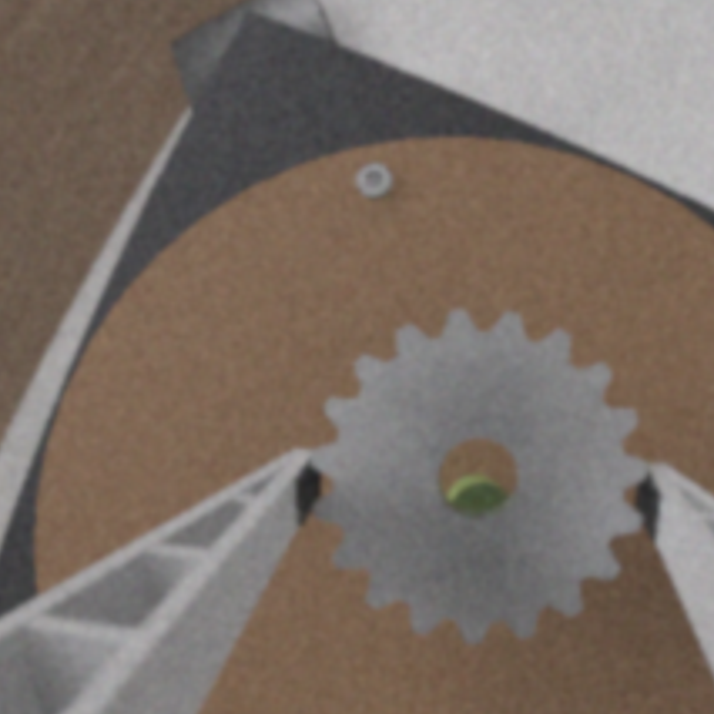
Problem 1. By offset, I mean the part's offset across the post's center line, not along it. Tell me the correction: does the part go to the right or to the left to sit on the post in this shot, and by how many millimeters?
To the right, 1.0 millimeters

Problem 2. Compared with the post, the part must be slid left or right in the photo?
Right

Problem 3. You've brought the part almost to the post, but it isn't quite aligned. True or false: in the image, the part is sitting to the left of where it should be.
True

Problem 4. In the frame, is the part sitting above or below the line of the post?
Above

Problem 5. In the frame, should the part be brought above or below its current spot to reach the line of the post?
Below

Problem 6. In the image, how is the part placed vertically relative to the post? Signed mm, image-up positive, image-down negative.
+7.3 mm
